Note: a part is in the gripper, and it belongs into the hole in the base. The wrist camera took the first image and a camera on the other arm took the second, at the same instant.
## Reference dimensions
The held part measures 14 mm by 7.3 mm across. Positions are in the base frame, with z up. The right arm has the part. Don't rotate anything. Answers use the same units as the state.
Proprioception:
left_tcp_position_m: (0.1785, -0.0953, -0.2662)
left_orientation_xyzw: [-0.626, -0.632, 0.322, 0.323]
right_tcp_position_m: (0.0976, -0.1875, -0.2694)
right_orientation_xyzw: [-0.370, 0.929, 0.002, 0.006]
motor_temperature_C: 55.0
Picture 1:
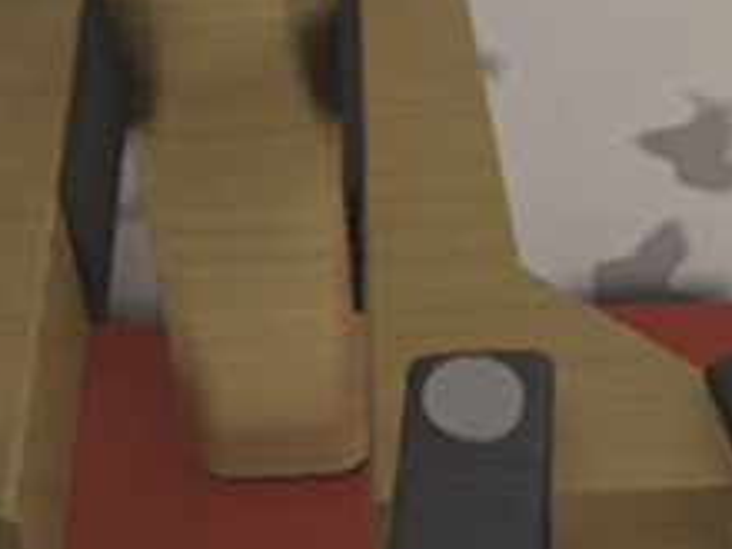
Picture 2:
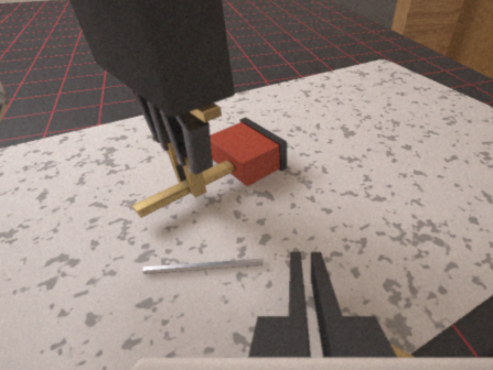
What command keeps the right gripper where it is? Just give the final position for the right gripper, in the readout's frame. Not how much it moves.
(0.0976, -0.1875, -0.2694)
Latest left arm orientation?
[-0.626, -0.632, 0.322, 0.323]
